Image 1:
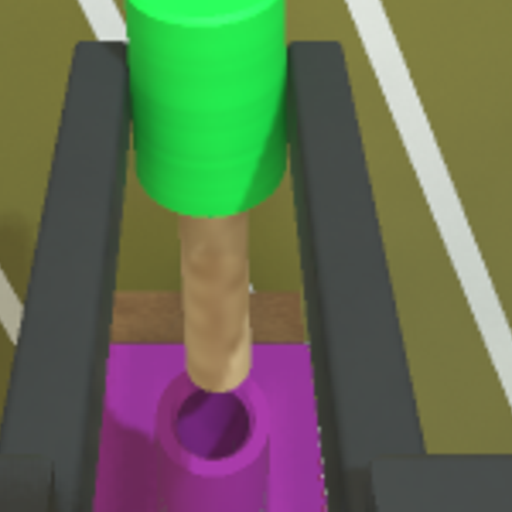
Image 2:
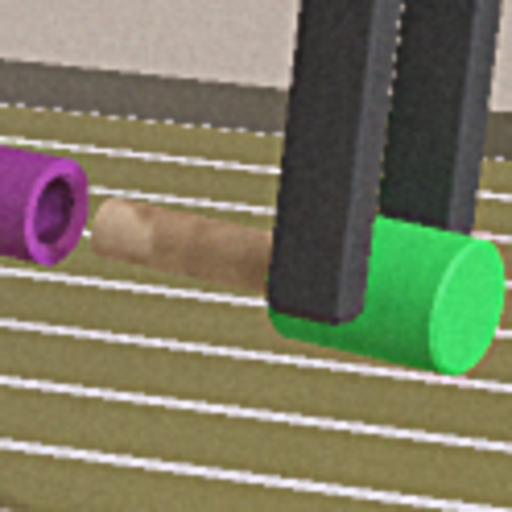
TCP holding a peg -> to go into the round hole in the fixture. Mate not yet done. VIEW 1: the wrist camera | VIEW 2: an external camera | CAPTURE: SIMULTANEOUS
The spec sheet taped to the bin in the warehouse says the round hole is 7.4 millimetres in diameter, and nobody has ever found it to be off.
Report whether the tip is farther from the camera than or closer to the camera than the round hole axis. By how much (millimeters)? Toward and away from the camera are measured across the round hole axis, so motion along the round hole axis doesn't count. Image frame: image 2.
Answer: 0 mm
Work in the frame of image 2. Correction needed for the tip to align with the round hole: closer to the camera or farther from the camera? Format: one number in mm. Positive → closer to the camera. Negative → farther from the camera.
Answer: 0
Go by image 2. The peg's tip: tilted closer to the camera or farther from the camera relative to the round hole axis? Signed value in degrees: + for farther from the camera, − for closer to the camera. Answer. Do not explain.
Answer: -2.1
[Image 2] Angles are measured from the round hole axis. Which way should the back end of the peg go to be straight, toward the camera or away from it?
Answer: Toward the camera, by 2.1°.
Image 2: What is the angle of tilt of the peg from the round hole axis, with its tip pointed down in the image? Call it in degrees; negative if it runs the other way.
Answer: -0.8
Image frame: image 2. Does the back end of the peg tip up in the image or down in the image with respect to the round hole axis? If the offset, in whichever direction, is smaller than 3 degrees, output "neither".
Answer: neither
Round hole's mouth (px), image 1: [212, 417]
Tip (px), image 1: [218, 361]
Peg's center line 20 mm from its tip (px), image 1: [212, 196]
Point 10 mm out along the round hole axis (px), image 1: [213, 341]
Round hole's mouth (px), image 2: [57, 212]
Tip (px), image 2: [108, 227]
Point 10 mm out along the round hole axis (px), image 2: [134, 228]
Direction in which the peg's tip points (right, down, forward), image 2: [-0.73, -0.28, 0.63]
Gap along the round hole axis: 7 mm
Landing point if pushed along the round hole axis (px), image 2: [54, 216]
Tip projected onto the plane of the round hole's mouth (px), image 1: [218, 413]
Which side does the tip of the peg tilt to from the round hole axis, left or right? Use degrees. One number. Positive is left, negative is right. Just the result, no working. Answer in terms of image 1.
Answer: -1.8
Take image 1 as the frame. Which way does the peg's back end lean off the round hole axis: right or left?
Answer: Left
